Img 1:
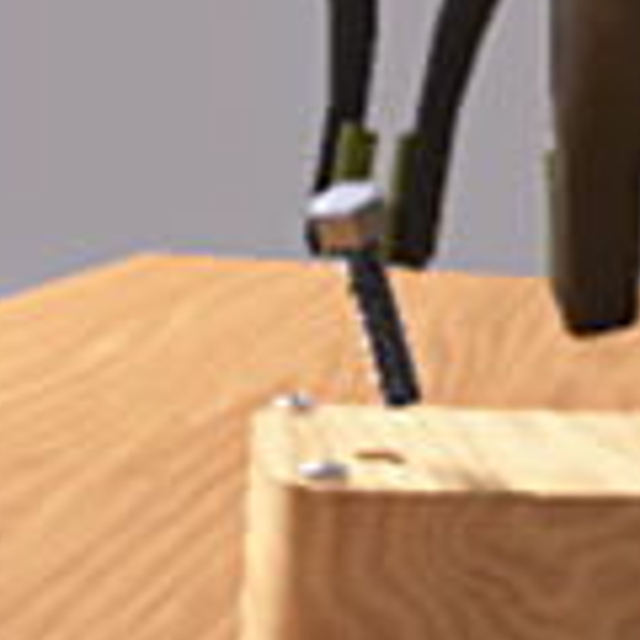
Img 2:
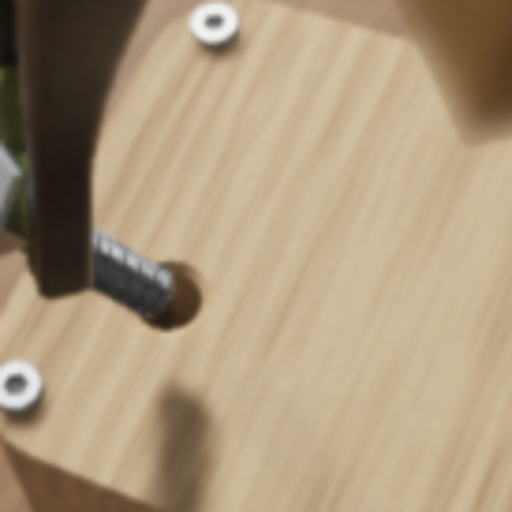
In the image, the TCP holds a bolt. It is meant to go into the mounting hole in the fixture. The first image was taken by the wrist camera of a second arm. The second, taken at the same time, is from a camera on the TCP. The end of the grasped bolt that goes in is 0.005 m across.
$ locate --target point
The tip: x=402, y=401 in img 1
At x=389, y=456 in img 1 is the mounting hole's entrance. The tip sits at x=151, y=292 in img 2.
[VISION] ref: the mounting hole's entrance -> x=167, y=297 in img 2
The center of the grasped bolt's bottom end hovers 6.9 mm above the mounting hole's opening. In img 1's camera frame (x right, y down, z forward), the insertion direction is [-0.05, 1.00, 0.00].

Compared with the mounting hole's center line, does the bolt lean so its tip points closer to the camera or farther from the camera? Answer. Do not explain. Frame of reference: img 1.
Farther
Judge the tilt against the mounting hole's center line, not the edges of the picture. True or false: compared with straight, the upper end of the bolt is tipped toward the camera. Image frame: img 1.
True
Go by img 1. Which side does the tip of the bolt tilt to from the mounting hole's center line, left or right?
Right
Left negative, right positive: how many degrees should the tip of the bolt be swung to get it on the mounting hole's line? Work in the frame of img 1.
-17°
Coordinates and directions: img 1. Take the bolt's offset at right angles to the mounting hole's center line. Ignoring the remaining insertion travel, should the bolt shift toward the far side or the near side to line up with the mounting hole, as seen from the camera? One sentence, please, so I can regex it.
It should shift toward the far side.
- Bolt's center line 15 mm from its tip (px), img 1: x=369, y=286
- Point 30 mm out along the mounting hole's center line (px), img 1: x=403, y=197
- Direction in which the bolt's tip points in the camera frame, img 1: [0.23, 0.91, 0.35]
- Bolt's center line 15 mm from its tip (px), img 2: x=55, y=237
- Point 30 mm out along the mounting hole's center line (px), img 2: x=123, y=118
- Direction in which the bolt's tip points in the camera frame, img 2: [0.59, 0.33, 0.74]
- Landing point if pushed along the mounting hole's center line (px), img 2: x=160, y=327
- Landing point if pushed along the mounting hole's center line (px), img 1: x=399, y=461
